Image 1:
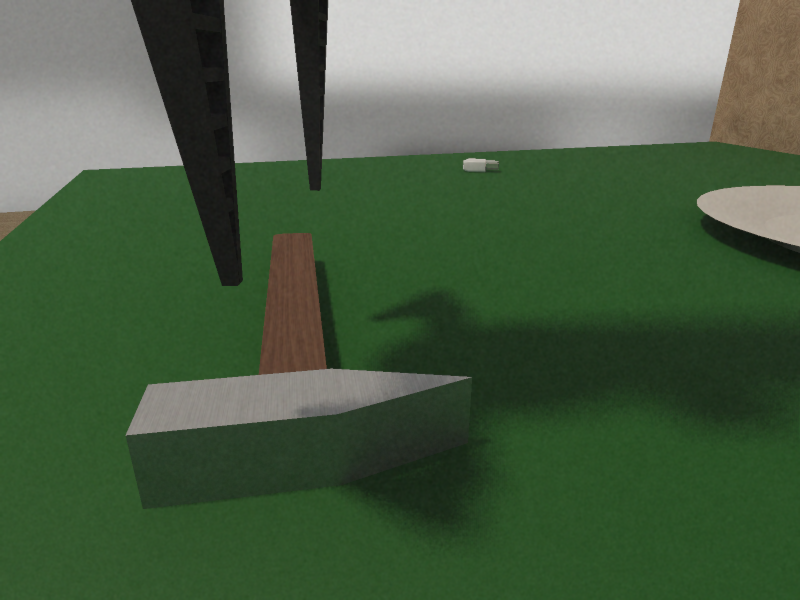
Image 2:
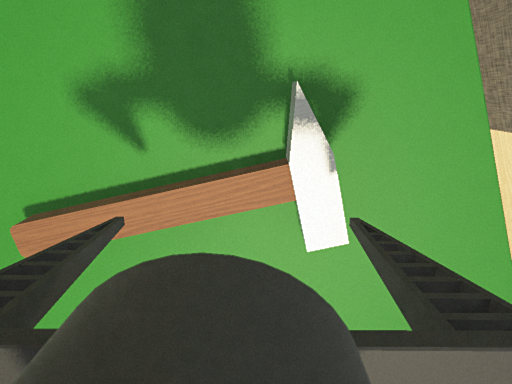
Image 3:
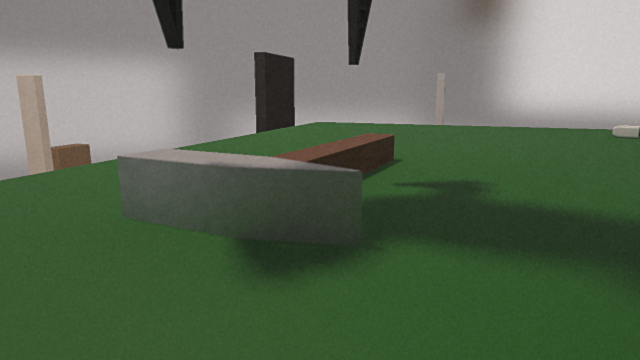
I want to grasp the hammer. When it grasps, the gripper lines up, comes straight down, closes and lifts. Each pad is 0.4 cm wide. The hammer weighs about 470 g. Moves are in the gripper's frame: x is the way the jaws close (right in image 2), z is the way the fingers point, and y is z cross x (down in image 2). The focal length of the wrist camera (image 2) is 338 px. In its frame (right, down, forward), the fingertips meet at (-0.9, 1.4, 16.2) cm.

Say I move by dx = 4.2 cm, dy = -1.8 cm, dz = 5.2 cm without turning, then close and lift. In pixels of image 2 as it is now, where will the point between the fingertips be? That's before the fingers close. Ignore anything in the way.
(309, 162)

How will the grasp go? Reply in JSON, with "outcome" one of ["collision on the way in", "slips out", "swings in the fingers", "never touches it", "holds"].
{"outcome": "holds"}
